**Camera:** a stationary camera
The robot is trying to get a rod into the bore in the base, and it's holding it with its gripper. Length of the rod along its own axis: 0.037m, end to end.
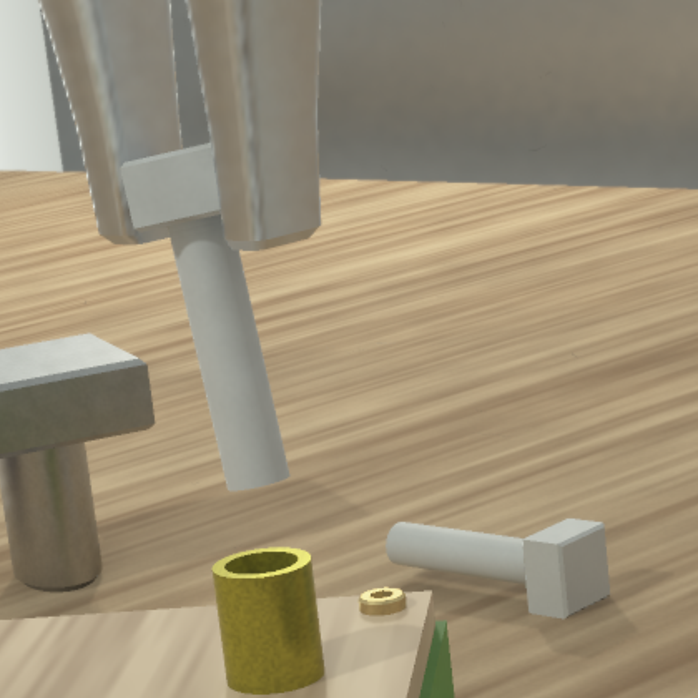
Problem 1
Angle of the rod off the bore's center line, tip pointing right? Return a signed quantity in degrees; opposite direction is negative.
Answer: 6

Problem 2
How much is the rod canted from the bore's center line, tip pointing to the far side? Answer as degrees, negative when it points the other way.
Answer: -6

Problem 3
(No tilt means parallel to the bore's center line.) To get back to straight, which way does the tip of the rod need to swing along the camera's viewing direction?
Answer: Away from the camera

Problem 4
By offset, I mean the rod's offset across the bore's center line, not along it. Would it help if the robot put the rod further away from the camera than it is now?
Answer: Yes

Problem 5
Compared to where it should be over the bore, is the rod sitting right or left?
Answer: right
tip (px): (258, 482)
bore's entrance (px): (261, 562)
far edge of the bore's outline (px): (260, 552)
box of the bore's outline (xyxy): [224, 551, 298, 574]
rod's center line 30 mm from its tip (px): (197, 211)
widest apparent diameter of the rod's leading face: 64 px
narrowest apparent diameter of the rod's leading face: 9 px
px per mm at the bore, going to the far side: 2.6
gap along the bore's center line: 1.0 cm
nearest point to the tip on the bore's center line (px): (251, 479)
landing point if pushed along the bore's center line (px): (269, 566)
